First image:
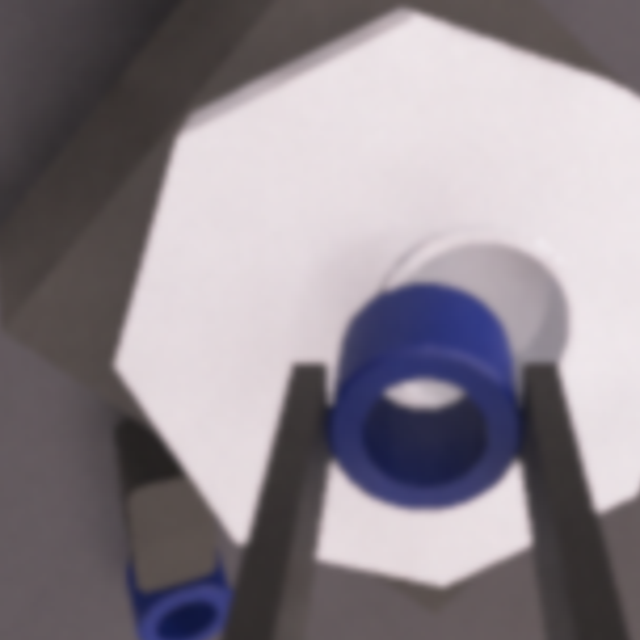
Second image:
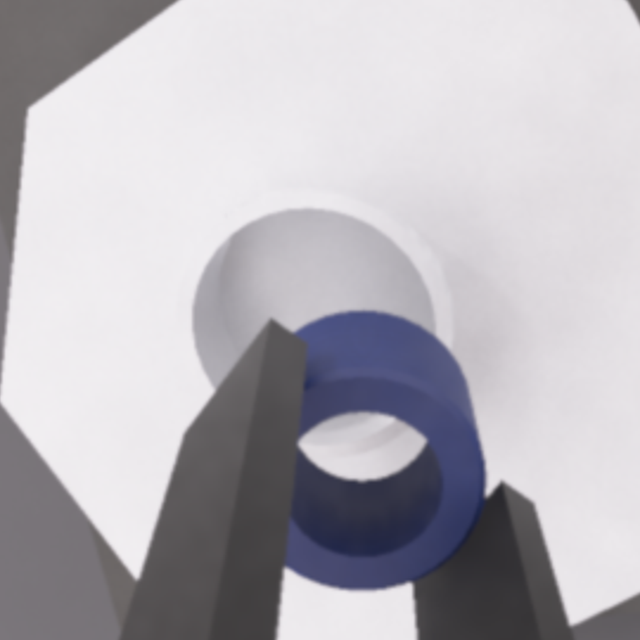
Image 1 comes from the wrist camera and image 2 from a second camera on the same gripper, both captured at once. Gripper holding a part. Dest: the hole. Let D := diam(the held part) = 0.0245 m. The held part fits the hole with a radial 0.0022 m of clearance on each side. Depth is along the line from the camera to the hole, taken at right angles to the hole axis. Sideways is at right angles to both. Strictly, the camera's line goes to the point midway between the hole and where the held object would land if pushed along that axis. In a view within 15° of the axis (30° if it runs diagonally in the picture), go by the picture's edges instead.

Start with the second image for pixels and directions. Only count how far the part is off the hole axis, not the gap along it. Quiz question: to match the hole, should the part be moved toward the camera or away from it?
Toward it
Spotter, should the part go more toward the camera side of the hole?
Yes
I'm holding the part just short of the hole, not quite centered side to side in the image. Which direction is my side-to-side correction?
Leftward.
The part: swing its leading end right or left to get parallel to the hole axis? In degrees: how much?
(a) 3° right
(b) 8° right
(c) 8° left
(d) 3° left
b
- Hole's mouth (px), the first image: x=478, y=331
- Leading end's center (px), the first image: x=425, y=359
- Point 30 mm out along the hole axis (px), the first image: x=521, y=432
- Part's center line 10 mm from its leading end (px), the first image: x=425, y=398
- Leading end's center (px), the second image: x=362, y=415
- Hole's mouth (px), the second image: x=313, y=331
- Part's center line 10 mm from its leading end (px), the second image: x=362, y=452
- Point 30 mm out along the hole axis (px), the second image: x=260, y=424
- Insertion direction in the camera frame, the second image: [0.11, -0.39, 0.92]
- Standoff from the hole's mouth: 10 mm
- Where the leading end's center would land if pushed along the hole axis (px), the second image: x=373, y=384
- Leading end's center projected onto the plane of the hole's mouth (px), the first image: x=417, y=330
